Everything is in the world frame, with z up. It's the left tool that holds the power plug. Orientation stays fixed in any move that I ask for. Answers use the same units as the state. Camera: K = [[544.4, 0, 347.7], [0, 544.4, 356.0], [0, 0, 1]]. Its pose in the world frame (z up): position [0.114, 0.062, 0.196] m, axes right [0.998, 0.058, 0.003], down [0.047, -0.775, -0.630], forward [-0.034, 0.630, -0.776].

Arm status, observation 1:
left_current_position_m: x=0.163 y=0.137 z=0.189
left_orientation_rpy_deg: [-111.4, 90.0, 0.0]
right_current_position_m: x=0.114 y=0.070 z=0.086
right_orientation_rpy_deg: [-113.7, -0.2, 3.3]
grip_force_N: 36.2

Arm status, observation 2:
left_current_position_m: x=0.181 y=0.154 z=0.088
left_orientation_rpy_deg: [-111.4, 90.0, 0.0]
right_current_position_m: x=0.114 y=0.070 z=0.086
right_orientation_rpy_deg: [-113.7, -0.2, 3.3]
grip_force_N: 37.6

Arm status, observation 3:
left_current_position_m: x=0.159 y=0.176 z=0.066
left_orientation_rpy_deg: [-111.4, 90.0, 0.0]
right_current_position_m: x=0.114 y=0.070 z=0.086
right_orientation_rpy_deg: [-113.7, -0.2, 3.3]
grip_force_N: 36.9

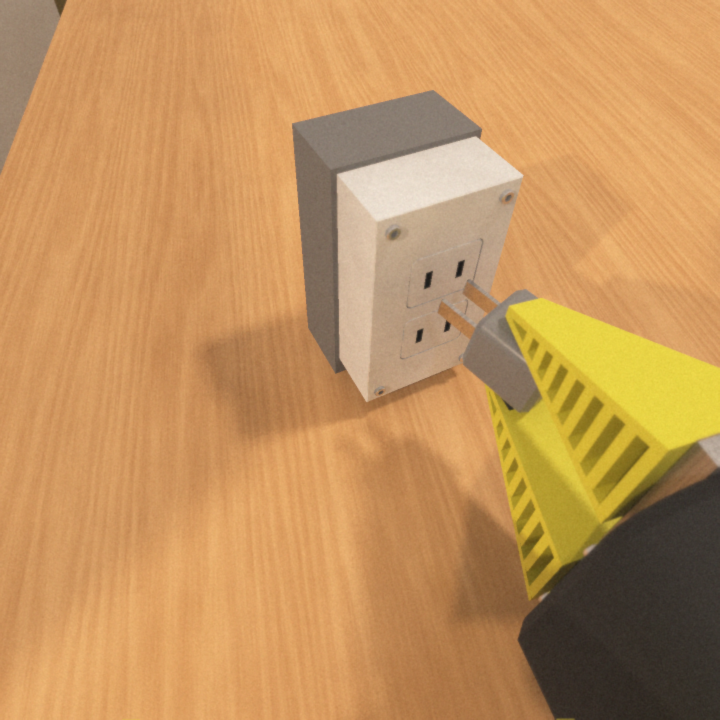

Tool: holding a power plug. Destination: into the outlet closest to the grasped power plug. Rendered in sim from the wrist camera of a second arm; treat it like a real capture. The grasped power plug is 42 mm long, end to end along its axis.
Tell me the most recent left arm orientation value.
[-111.4, 90.0, 0.0]
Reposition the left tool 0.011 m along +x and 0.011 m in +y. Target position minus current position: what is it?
x=0.011 y=0.011 z=0.000
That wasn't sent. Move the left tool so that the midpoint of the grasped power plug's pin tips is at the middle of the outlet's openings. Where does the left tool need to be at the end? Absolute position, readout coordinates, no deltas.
x=0.157 y=0.186 z=0.066
